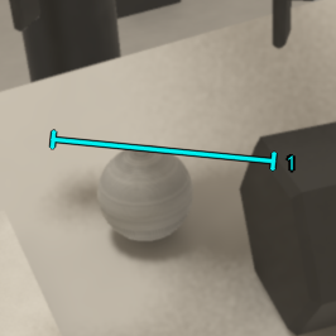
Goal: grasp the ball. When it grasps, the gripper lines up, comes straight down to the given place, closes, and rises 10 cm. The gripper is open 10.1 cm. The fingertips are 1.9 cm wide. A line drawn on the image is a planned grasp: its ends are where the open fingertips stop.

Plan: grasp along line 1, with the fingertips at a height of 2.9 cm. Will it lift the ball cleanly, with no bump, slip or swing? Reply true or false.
false
